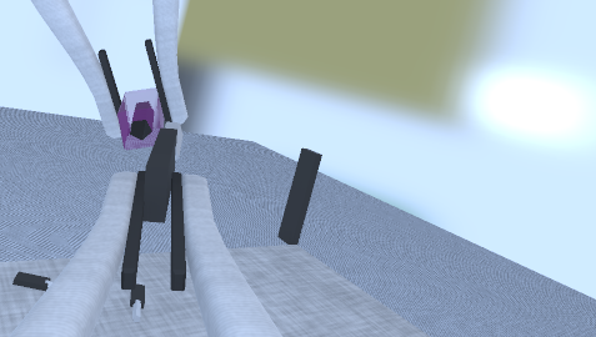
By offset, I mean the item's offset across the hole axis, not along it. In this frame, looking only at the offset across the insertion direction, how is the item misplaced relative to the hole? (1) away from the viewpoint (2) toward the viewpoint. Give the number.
2
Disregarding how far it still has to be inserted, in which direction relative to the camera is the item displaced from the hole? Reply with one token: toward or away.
toward
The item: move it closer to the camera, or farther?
Farther
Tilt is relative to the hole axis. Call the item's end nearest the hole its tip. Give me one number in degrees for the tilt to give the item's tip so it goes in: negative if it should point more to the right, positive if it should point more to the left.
+5°
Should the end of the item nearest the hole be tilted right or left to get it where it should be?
left
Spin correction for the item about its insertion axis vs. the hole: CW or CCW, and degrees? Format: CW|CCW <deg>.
CCW 12
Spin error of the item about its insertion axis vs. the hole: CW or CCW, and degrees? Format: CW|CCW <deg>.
CW 12
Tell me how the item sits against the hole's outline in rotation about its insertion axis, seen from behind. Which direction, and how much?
Clockwise, 12 degrees
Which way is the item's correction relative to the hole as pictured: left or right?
Left
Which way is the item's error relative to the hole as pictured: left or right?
Right
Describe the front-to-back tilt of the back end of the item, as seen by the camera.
Leaning toward the camera
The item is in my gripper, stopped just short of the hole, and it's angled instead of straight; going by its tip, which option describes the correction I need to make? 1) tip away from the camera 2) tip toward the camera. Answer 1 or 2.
2
